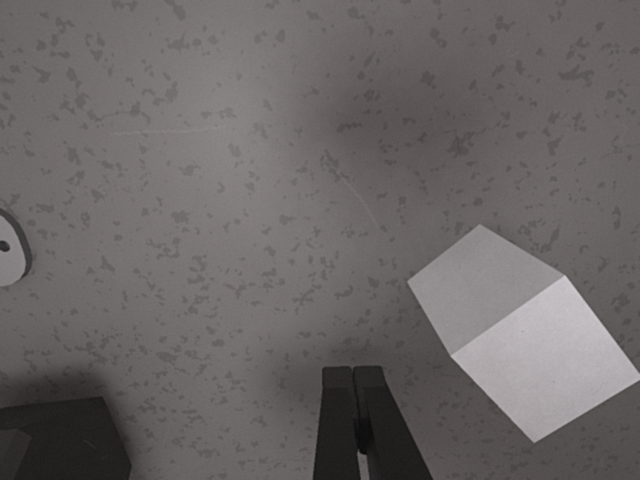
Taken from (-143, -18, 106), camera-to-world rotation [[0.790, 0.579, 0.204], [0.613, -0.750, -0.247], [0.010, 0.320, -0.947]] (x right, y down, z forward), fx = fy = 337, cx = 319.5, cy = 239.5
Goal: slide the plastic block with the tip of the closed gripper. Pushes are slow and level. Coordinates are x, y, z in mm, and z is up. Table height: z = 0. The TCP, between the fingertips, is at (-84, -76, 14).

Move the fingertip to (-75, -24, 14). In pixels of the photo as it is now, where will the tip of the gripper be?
(483, 288)

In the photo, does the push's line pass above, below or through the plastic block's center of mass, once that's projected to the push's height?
Above it

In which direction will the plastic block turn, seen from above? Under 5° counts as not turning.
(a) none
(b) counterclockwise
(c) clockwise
c
